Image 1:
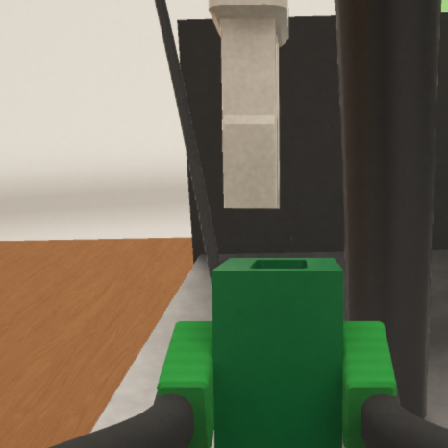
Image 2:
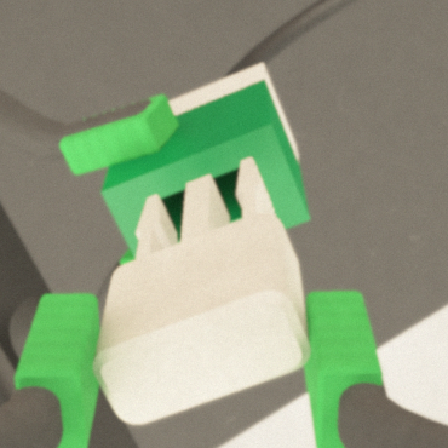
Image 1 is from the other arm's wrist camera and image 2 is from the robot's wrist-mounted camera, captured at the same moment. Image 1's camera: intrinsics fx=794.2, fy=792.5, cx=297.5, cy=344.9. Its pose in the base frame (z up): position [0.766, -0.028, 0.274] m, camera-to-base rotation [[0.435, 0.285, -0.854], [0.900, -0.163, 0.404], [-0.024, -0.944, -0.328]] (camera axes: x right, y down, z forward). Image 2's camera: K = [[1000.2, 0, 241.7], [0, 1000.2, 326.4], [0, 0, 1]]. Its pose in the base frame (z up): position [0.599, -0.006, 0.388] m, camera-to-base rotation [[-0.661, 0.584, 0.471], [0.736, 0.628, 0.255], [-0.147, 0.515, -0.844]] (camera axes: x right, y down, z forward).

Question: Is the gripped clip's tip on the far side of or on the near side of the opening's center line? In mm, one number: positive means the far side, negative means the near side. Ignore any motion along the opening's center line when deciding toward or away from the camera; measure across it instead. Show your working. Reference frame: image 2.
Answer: Image 2: leading end at [208, 199], opening at [206, 205]
Image 1: leading end at [253, 208], opening at [280, 263]
Let g be the gap along the axis, d the offset away from image 2's camera, and s the offset to the right in image 2
s ≈ 0.2 mm
In image 2 it looks -1.0 mm out along the axis: 0.38 g + 0.93 d = -1.0
In image 1 it looks 8.0 mm out along the axis: 1.0 g - 0.03 d + 0.06 s = 8.0
Solving: g = 7.9 mm, d = -4.3 mm
=> -4.3
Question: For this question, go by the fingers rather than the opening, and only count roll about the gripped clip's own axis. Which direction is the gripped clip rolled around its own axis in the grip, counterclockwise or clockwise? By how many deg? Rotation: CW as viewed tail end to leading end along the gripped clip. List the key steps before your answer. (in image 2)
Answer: Across its leading end, its midline runs from [156, 219] to [261, 178]
Square in the fingers, that would run from [151, 199] to [265, 198]
So it's rolled about 22° counterclockwise
=> 22° counterclockwise
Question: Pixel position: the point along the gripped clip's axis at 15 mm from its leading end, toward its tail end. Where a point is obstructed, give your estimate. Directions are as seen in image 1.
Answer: [252, 100]
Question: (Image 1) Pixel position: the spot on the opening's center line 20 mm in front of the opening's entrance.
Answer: [279, 120]
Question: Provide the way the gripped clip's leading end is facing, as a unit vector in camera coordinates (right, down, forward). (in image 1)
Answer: [0.00, 0.99, 0.17]
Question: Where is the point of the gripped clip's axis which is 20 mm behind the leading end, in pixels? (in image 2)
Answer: [205, 256]
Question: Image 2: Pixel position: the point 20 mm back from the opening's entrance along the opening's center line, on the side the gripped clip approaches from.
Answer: [204, 261]
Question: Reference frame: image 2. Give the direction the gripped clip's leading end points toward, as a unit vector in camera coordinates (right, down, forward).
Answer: [-0.01, -0.48, 0.88]
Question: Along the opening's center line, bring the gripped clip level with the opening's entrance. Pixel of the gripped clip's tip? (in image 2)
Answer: [208, 179]
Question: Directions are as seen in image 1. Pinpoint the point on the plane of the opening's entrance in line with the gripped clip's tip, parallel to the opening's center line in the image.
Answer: [254, 262]
